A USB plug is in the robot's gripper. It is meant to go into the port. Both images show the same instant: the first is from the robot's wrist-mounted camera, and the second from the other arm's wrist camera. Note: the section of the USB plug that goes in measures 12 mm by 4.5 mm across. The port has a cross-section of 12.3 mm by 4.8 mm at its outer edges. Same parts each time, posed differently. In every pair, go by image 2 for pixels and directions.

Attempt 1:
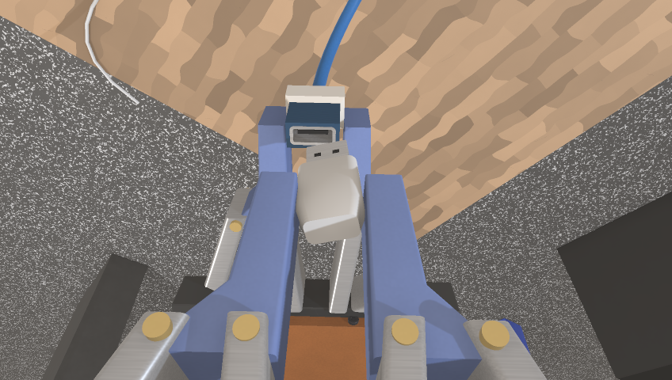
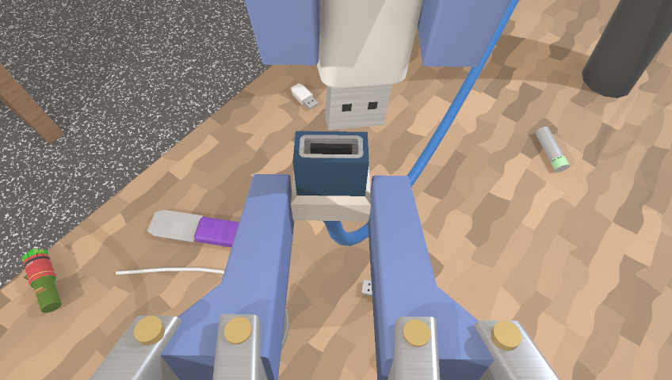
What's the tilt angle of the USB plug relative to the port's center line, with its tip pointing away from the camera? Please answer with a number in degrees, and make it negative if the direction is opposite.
-4
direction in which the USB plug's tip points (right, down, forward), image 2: [-0.06, 0.64, 0.76]

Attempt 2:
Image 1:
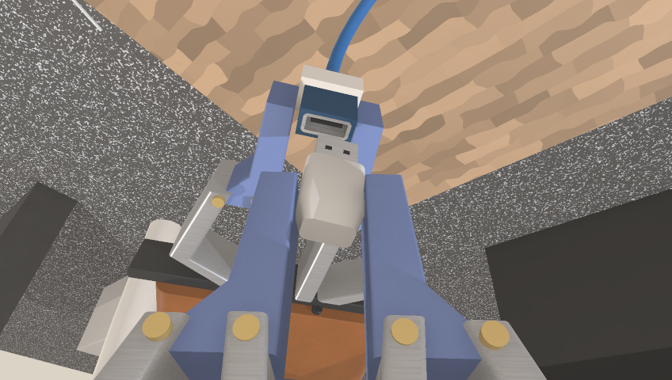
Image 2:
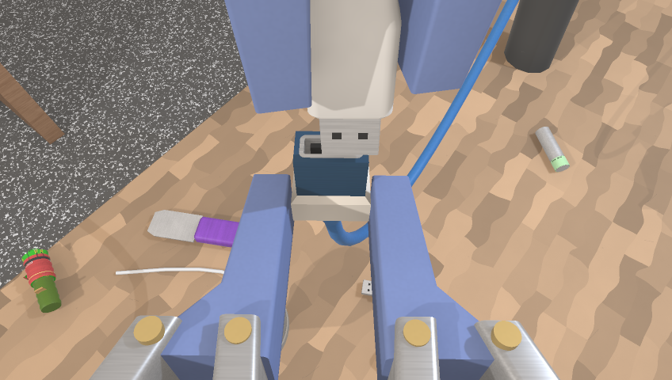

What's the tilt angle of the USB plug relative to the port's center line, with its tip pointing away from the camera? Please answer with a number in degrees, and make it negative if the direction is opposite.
-3
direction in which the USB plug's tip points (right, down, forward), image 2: [0.03, 0.63, 0.78]
